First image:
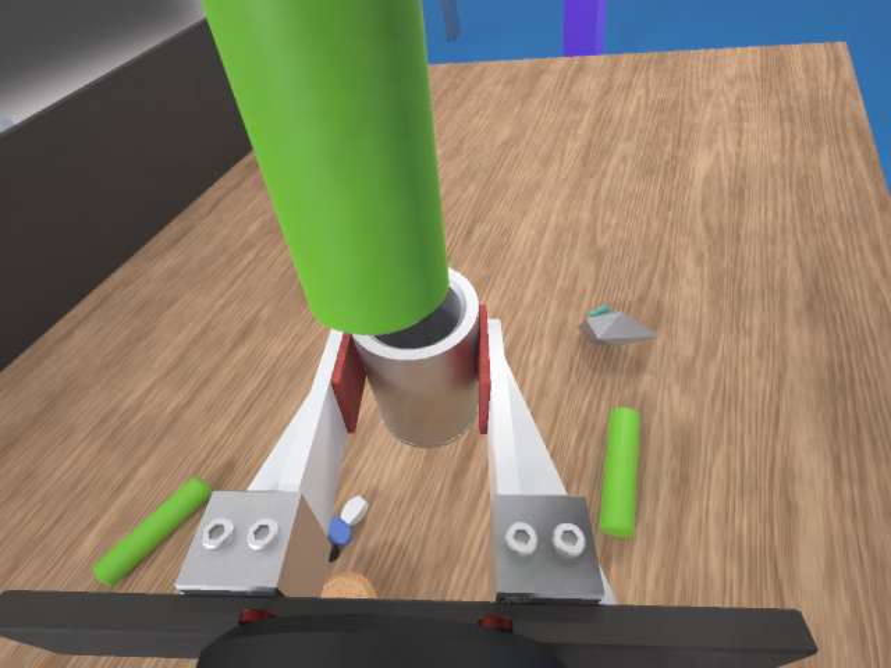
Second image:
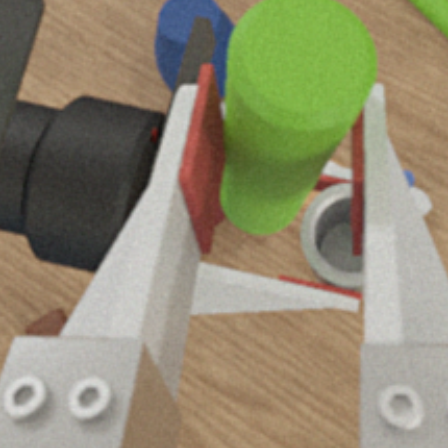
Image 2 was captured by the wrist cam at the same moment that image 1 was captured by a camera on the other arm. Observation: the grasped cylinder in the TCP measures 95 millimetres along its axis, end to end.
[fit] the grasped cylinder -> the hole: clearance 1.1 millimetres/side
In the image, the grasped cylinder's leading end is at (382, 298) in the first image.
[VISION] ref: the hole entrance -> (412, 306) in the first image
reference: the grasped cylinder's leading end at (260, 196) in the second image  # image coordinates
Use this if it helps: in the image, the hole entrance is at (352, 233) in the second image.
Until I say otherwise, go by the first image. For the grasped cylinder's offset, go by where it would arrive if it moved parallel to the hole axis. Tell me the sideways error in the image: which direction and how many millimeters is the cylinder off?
Left, 5.7 mm
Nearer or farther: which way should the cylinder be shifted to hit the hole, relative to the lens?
Farther
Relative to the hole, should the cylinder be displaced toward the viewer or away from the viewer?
Away from the viewer
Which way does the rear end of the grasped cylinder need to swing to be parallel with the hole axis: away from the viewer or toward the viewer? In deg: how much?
Toward, 11.2 deg
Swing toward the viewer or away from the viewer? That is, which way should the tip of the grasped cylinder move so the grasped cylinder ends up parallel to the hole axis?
Away
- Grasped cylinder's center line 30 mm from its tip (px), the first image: (337, 98)
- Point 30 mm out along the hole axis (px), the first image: (395, 207)
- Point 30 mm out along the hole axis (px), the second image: (352, 214)
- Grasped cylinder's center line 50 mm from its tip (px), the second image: (277, 144)
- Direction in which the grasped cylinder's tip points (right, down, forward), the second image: [-0.13, 0.30, 0.94]
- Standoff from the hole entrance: 31.0 mm
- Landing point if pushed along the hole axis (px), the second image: (272, 218)
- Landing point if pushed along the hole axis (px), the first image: (406, 395)
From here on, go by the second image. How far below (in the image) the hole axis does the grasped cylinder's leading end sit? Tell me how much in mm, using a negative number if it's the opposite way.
-5.3
